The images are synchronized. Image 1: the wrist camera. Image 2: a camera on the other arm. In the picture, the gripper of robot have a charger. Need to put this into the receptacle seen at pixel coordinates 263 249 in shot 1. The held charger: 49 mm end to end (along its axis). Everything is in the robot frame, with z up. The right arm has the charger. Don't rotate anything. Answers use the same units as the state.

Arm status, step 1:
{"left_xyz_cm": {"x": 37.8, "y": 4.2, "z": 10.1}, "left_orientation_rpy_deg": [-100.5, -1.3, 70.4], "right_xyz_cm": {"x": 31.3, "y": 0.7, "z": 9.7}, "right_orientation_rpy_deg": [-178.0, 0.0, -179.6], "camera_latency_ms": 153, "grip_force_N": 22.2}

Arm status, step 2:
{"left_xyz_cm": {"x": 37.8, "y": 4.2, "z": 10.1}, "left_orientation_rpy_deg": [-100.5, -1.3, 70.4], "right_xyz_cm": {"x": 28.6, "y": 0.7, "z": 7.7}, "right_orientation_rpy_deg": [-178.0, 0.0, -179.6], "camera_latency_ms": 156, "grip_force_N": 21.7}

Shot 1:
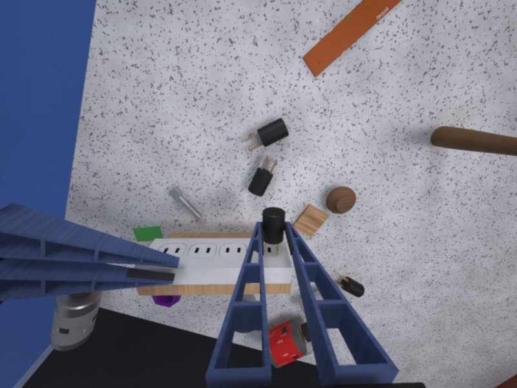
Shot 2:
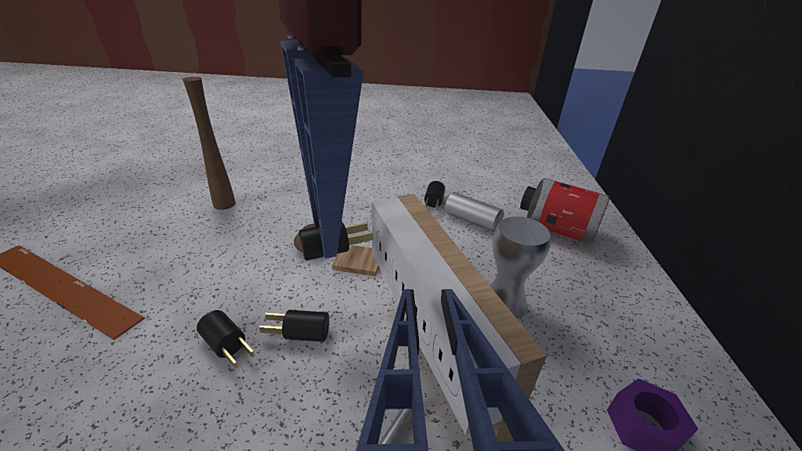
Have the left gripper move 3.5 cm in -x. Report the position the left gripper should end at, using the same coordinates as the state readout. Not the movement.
{"x": 34.3, "y": 4.2, "z": 10.1}
